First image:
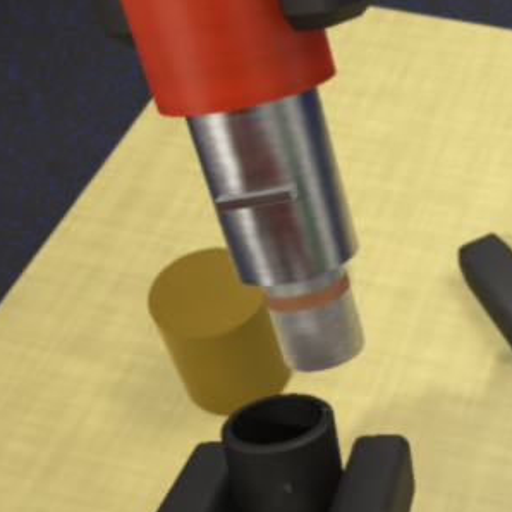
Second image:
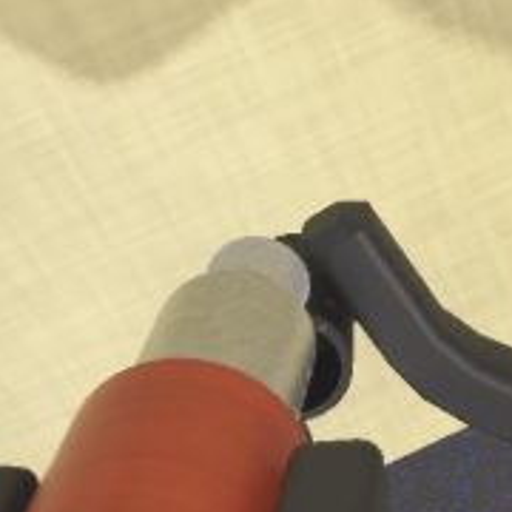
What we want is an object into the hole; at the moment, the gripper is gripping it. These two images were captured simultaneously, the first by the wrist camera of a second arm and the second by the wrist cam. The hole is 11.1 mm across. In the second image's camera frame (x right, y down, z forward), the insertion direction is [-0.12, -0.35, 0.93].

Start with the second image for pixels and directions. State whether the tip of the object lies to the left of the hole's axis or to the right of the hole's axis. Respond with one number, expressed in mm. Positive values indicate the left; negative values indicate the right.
4.6
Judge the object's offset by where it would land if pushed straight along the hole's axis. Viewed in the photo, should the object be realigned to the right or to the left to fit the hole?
Right
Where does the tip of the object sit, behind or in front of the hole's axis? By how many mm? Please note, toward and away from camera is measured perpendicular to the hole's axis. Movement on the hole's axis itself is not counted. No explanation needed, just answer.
11.3 mm in front
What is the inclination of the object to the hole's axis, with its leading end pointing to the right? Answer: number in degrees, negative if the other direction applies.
5
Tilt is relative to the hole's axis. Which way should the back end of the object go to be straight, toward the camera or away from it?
Toward the camera, by 4°.
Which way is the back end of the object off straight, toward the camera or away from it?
Away from the camera, by 4°.
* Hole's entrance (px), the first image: [277, 419]
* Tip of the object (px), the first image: [326, 352]
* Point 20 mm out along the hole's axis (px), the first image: [248, 270]
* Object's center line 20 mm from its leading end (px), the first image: [284, 211]
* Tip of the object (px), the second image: [258, 280]
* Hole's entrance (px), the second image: [289, 368]
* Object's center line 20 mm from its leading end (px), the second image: [223, 375]
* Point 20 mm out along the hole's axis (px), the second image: [279, 458]
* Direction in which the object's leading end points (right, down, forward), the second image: [-0.02, -0.40, 0.91]
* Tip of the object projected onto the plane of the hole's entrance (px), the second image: [260, 268]
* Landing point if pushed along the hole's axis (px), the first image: [329, 373]
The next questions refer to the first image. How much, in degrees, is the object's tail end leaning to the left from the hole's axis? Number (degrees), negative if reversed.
6
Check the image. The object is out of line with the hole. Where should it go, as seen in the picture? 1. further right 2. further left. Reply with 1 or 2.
2
